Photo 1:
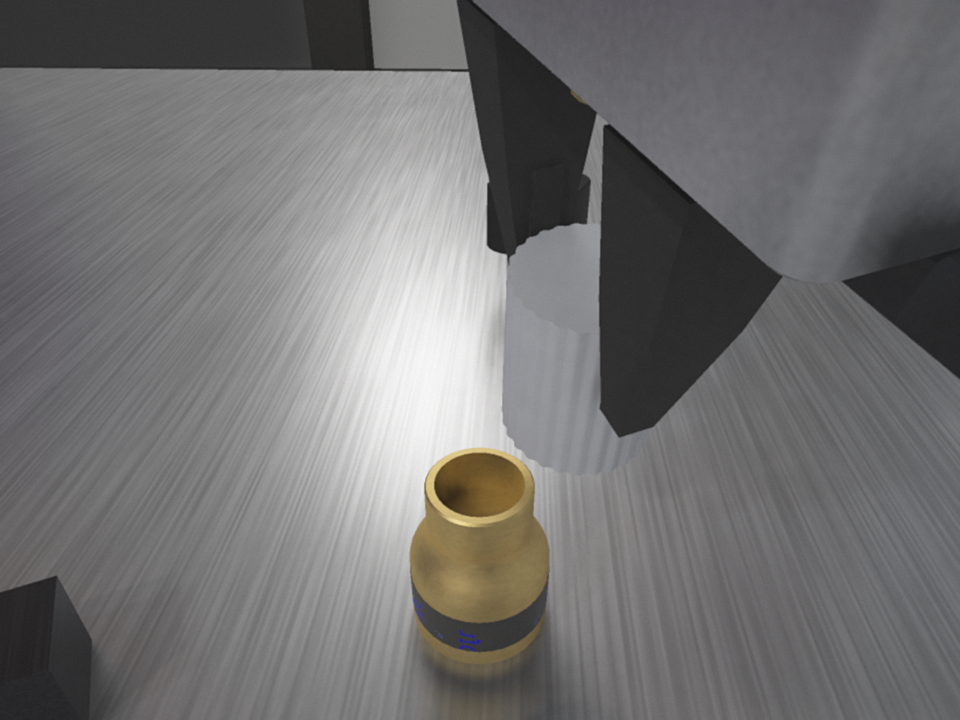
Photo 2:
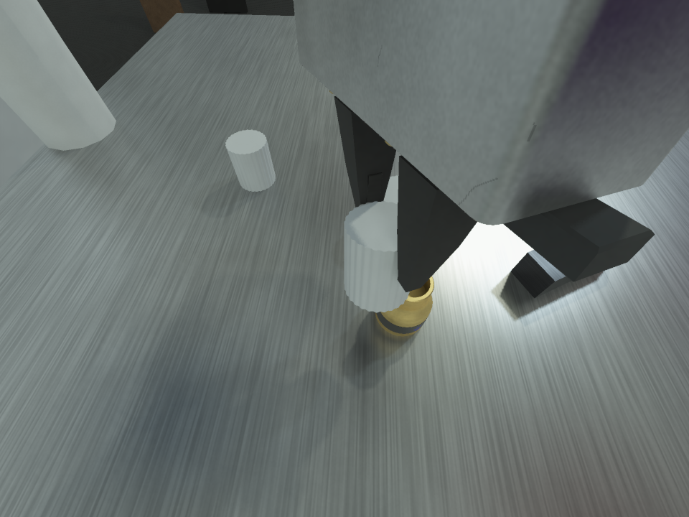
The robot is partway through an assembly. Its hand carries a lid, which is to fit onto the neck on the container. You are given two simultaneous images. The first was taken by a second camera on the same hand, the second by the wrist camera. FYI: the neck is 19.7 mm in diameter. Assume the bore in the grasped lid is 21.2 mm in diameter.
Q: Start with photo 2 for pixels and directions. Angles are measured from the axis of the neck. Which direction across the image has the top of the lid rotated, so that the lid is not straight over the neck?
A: Left
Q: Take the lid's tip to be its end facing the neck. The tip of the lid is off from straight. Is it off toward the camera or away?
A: toward
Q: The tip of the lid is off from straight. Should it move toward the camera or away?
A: away
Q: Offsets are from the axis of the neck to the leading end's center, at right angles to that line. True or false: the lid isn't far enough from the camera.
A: True
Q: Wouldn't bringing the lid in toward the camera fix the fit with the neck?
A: No
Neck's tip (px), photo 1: (479, 483)
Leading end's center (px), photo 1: (575, 414)
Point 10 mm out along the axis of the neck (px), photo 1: (479, 439)
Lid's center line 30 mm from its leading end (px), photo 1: (596, 281)
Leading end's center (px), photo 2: (376, 285)
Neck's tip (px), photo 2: (412, 281)
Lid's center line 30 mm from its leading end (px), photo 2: (383, 227)
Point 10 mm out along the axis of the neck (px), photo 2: (416, 269)
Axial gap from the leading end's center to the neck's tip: 9.5 mm
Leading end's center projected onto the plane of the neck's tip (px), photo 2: (374, 296)
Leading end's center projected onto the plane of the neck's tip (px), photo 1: (571, 454)
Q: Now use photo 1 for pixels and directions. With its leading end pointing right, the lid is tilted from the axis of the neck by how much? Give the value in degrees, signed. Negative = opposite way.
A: -1
